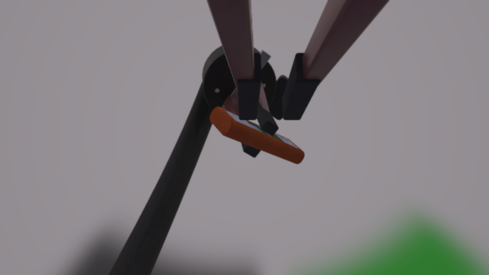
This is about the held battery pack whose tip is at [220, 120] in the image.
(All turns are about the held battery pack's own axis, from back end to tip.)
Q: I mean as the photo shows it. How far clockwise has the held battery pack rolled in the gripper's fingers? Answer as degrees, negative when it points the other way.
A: -8
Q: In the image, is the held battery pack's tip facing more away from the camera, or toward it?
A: toward
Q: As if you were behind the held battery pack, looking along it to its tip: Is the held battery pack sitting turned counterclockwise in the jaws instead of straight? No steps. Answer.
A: no
